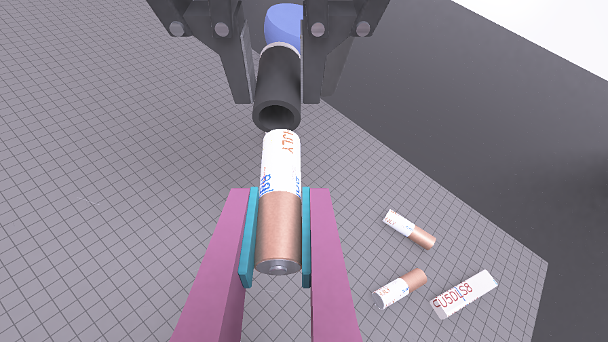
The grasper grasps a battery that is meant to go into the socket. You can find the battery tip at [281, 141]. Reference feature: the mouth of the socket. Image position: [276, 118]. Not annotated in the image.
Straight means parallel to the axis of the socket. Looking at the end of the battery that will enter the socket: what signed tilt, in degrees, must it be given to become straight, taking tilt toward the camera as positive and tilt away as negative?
3°

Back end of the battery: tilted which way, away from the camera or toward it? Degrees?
Toward the camera, 3°

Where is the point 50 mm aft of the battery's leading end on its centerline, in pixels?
[278, 268]

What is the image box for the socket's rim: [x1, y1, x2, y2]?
[258, 105, 294, 130]

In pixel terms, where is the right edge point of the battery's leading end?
[299, 142]

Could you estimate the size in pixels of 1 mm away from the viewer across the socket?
1.7

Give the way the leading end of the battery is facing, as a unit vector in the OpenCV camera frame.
[-0.02, -0.80, 0.60]

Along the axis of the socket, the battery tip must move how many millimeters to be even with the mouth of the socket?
12.1 mm

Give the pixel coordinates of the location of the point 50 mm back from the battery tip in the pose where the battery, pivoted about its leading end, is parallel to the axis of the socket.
[274, 270]

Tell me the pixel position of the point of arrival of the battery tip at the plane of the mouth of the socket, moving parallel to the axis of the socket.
[282, 118]
